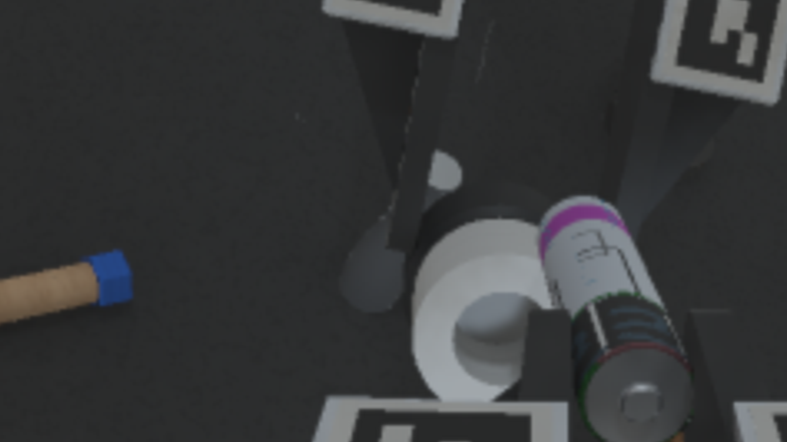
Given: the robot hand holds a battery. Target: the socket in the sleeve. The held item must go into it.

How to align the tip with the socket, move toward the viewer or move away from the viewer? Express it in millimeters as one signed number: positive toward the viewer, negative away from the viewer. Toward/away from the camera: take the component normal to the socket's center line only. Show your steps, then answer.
Tip at (581, 238), socket at (503, 339)
Gap along the axis ≈ 4.6 mm
Pushed straight in, it lands at (576, 226)
Its miss has a component of 93.4 px toward the viewer
Scale that way ≈ 7.7 px/mm
Offset = 93.4 / 7.7 = 12.1 mm
=> -12.1
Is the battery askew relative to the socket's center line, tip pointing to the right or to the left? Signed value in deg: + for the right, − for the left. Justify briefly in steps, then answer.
Tip at (581, 238)
30 mm back along its center line: (617, 337)
If it were straight, that would be at (615, 334)
The difference has a component of 0.7 px to the right
At about 10.47 px/mm, that's 0.7 / 10.47 = 0.1 mm
Its back end leans asin(0.1 / 30) = 0° that way
=> 0
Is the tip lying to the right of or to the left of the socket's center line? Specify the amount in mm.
Right, 11.8 mm
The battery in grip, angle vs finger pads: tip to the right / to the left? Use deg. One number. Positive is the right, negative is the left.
-5
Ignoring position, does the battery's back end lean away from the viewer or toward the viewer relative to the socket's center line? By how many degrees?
Away, 1°
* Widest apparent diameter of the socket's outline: 103 px
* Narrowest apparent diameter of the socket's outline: 94 px
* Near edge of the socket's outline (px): (492, 293)
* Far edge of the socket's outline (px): (515, 385)
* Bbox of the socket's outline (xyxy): [452, 291, 555, 386]
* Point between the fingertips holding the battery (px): (625, 353)
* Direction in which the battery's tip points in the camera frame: [-0.08, -0.19, 0.98]
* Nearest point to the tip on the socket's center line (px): (506, 354)
